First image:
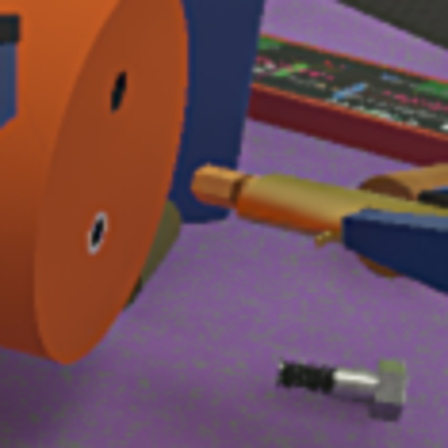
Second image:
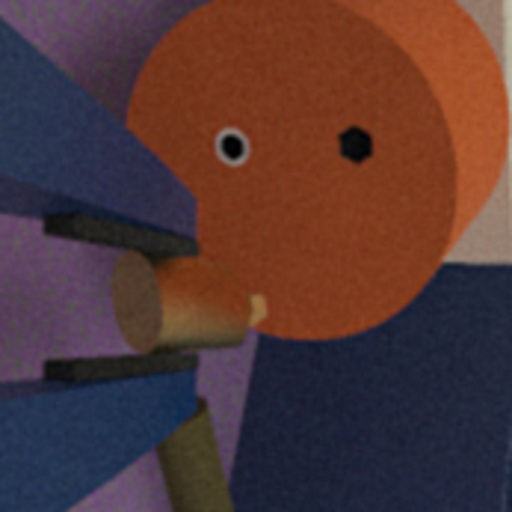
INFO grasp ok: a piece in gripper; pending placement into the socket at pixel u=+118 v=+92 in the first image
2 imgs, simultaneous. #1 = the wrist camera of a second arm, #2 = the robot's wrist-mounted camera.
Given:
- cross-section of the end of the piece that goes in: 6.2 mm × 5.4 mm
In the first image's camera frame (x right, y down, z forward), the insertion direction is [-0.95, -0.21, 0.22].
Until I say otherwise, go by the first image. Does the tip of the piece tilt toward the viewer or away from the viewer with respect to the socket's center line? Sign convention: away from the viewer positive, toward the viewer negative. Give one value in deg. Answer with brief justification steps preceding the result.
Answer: If it were straight, the piece would be seen about 75° from end-on
It's seen about 51° from end-on
Its rear end leans 75 - 51 = 24° toward the viewer, so its tip points away from the viewer
=> 24
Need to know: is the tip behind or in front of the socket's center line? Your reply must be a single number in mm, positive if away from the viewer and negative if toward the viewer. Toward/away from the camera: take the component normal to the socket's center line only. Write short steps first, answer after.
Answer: The first image: tip at [202, 183], socket at [118, 92]
The second image: tip at [251, 308], socket at [355, 144]
Let g be the gap along the axis, d the offset away from the first image's camera, and s the offset downward in the first image
s ≈ 11.2 mm
In the first image it looks 17.3 mm out along the axis: 0.95 g + 0.31 d - 0.01 s = 17.3
In the second image it looks 12.1 mm across the axis (down is positive): 0.65 d - 0.76 s = 12.1
Solving: g = 8.0 mm, d = 31.7 mm
=> 31.7
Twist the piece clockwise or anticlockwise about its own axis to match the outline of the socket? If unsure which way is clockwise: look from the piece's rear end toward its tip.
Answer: Clockwise
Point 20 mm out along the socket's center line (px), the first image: [241, 120]
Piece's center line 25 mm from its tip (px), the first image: [320, 210]
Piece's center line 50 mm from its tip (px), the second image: [139, 301]
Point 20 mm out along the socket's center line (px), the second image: [314, 176]
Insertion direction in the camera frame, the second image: [0.31, -0.39, 0.87]
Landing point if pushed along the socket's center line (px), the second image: [268, 292]
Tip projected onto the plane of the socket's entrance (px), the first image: [158, 172]
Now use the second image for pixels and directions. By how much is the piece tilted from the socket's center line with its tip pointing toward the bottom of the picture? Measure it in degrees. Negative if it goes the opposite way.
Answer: 23
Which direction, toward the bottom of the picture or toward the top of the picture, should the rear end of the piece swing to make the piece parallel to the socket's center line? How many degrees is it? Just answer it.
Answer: Down, 23°
